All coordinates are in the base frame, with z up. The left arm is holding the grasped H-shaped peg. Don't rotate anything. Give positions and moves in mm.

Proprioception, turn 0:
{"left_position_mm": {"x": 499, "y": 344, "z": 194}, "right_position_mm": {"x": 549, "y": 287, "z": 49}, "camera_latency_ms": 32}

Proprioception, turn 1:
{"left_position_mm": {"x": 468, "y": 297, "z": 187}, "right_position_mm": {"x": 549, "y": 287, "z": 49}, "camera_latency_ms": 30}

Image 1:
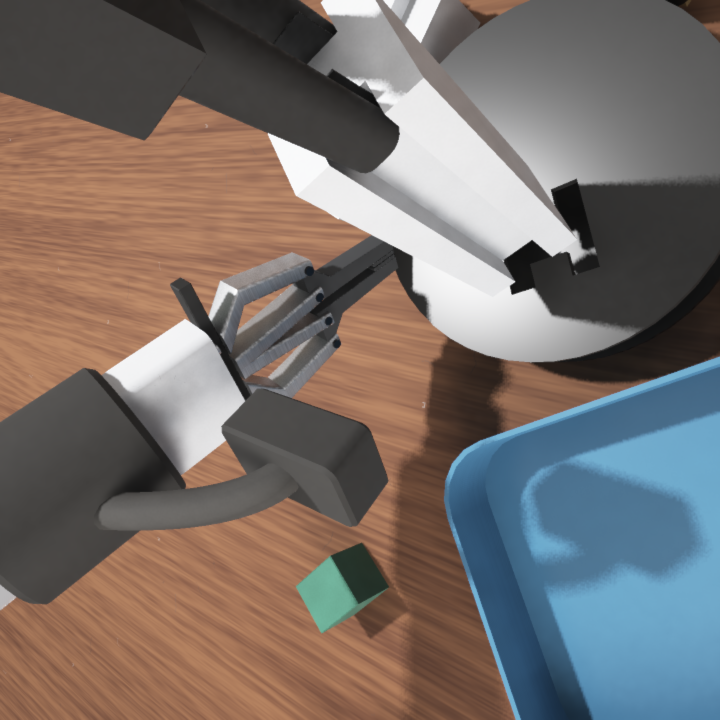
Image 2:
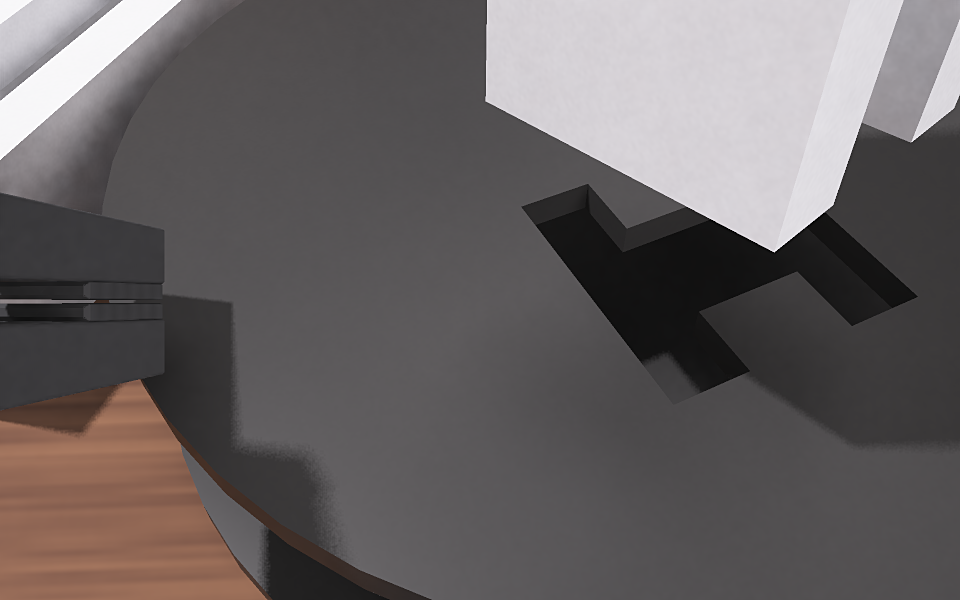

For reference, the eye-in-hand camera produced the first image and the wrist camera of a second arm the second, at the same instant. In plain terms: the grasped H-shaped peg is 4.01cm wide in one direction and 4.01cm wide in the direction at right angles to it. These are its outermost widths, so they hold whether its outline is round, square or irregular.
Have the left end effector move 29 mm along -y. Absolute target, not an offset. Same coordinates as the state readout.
{"x": 468, "y": 268, "z": 187}
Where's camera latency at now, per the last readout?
30 ms
